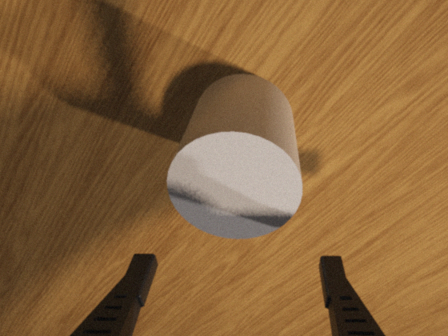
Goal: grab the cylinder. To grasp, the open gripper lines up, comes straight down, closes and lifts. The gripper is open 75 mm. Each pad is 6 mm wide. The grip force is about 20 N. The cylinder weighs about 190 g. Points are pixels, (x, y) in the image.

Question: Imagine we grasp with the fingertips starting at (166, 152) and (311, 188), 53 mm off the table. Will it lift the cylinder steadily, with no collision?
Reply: Yes.
